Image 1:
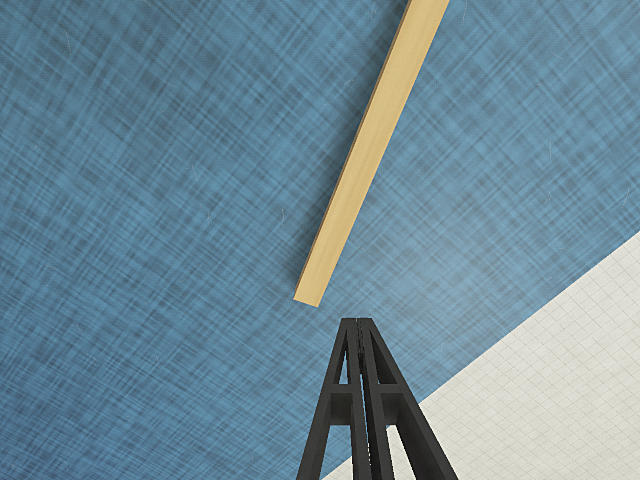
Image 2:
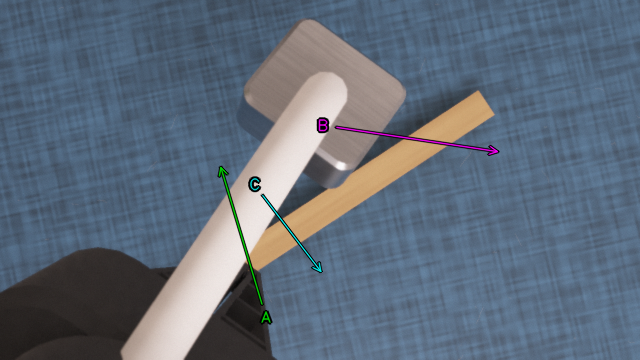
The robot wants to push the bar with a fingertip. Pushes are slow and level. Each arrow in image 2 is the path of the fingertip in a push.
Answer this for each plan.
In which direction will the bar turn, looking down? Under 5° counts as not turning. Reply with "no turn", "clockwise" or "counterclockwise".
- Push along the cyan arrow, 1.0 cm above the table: counterclockwise
